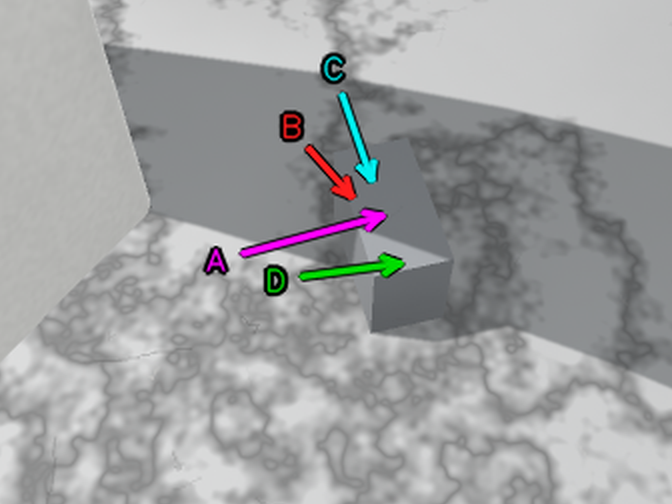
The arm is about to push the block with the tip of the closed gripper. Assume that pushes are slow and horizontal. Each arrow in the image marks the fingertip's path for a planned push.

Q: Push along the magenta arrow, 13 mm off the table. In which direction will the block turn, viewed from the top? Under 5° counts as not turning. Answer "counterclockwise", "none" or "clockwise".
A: clockwise
